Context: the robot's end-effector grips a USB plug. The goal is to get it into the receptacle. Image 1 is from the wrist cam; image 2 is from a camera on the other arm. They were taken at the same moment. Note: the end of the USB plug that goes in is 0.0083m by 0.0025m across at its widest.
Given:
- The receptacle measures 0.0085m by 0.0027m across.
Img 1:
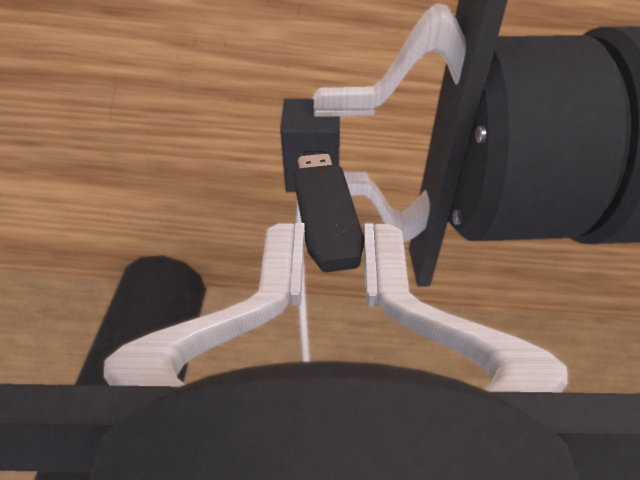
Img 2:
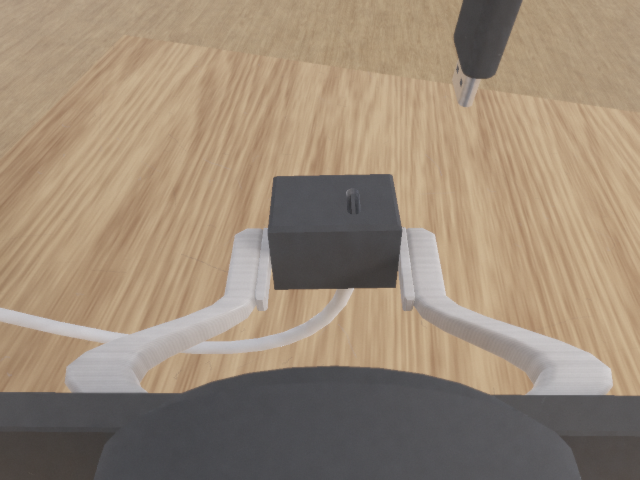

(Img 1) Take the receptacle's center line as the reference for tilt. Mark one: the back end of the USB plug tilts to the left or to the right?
right
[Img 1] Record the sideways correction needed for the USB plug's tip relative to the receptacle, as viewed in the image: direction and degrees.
Right, 9.9°
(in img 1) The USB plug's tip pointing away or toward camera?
away
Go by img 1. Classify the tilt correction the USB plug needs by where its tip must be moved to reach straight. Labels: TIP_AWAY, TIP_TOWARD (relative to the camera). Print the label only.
TIP_TOWARD
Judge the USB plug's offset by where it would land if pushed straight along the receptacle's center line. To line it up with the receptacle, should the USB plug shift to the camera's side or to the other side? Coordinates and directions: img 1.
the other side
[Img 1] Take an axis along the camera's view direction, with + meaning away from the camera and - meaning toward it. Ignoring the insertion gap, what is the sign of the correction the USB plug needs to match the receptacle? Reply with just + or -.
+
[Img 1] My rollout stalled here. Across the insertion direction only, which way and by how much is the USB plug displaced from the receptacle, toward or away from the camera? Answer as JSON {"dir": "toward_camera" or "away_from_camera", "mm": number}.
{"dir": "toward_camera", "mm": 18.0}
